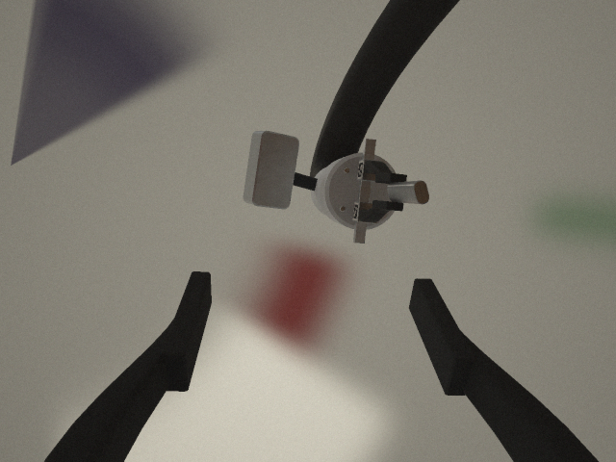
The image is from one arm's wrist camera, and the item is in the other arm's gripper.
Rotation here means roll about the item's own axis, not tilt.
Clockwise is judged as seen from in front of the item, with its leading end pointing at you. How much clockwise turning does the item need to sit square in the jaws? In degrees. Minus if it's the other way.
21.4
